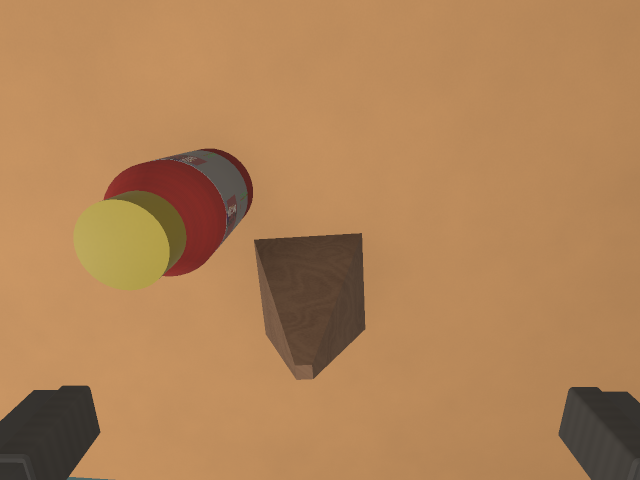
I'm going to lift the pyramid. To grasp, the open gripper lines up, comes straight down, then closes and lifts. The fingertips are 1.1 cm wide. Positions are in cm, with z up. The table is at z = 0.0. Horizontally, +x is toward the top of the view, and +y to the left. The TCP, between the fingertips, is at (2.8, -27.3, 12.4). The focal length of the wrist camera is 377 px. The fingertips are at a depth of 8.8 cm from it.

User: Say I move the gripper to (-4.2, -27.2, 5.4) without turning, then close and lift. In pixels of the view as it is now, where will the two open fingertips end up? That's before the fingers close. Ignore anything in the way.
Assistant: (209, 422) and (441, 423)

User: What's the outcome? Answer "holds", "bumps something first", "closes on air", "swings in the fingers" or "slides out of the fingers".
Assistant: closes on air
